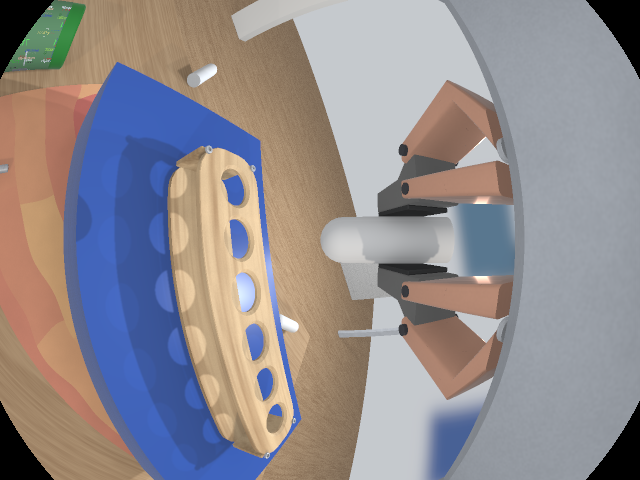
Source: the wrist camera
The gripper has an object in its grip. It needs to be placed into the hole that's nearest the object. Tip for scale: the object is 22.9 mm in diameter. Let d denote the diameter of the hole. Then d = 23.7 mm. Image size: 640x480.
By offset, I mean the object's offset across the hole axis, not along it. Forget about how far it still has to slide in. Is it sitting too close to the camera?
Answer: No
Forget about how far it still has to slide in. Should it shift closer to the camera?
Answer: Yes
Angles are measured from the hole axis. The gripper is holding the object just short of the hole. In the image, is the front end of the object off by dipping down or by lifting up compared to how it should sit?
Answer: up
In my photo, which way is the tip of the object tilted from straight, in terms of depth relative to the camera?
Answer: Toward the camera
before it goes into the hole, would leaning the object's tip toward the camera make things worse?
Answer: yes
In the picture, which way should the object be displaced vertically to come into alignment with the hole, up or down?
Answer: Up
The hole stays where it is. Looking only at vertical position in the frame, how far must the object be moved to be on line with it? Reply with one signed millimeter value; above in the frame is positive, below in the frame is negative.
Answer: +8.4 mm
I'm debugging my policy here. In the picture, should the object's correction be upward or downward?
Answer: Upward
